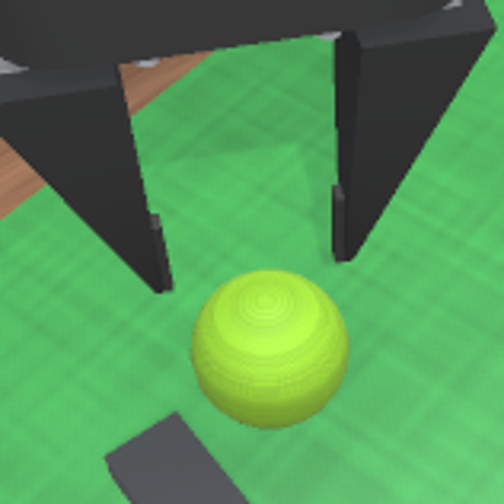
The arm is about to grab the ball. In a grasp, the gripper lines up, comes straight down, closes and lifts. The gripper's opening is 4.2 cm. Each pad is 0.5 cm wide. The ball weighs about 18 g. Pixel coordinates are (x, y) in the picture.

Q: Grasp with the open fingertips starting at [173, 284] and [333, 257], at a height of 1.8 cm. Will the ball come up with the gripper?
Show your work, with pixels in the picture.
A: Way in: clear.
Between the pads: nothing. They close 0.4 cm to the side of it.
Answer: No
